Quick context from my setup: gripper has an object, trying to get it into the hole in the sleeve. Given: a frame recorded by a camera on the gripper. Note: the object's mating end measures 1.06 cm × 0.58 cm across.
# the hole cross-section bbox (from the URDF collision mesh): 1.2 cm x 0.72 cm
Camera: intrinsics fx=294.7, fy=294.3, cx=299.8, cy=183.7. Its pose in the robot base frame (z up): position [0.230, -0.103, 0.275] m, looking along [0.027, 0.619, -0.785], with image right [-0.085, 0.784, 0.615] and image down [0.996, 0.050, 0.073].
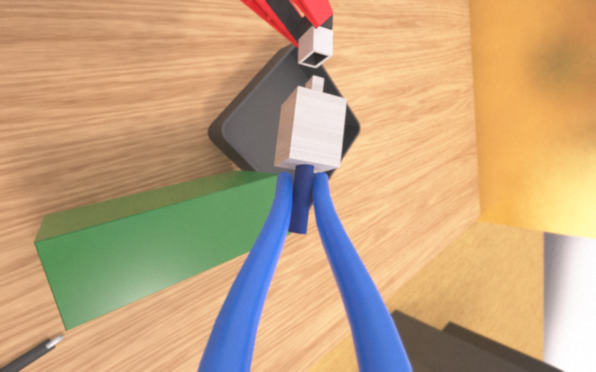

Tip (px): (314, 81)
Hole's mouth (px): (314, 59)
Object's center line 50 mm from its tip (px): (303, 177)
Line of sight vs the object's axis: 64°
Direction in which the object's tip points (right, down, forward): [0.11, -0.99, 0.11]
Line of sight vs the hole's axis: 64°
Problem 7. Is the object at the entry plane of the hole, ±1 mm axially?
No
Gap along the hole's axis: 11 mm
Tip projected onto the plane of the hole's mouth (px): (315, 59)
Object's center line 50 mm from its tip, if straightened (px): (312, 179)
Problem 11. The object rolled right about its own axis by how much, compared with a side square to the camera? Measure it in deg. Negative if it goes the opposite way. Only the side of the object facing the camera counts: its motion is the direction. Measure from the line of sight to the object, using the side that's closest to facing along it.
+19
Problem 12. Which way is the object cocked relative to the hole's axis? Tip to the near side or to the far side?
Far side
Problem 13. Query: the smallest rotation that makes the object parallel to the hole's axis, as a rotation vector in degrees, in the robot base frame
[-1, 0, 6]
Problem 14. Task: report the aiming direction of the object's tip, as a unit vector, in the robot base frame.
[-0.99, 0.11, -0.09]
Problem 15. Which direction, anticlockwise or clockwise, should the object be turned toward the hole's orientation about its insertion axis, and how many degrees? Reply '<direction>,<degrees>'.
clockwise,9
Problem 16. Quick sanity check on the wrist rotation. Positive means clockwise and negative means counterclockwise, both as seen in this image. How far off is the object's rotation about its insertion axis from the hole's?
-9°
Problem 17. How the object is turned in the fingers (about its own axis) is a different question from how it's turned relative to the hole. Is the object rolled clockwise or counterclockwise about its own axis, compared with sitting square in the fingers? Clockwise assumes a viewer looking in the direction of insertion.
Clockwise
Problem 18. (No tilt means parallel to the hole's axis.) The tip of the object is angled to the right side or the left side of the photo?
It is angled to the right side.
